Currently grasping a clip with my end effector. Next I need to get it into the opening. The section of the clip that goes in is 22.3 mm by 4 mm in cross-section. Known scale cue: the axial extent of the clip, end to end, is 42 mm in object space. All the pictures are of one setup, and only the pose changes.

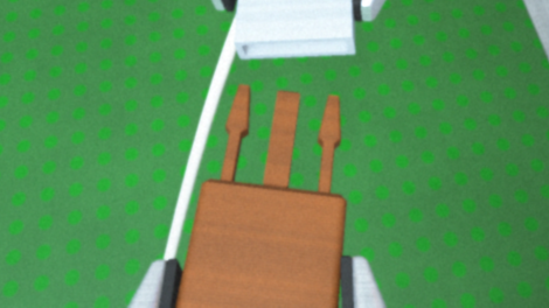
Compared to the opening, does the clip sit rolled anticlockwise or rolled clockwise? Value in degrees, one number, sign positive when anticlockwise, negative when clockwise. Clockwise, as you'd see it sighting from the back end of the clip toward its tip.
-10

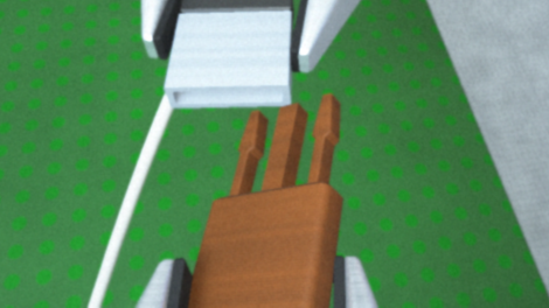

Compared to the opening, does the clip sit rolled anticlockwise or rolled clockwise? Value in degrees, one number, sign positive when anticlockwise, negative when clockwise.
29

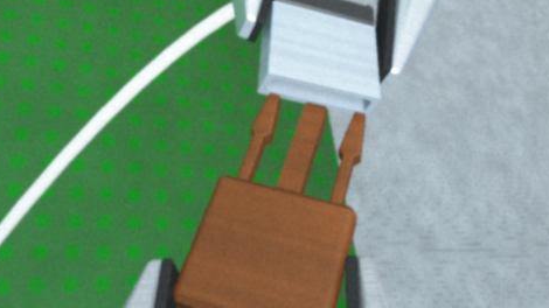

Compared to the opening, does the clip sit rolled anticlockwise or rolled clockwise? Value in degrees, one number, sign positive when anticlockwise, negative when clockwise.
24

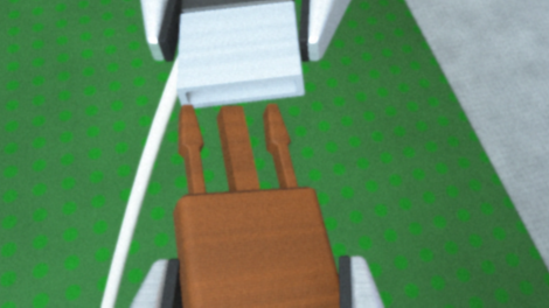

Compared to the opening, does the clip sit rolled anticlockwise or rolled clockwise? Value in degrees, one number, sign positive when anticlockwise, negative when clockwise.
-24

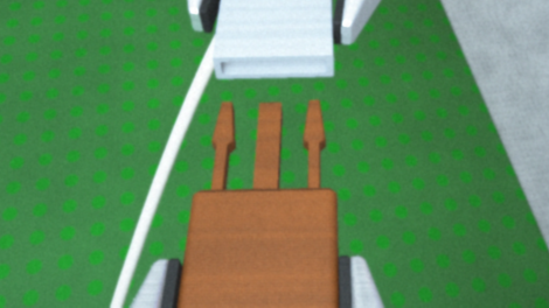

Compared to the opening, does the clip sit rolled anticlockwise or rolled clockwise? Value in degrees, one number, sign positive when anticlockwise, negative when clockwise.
0

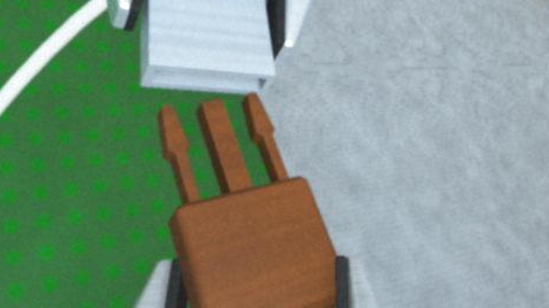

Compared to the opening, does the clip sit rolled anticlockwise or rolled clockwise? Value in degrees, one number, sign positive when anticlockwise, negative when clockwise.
0
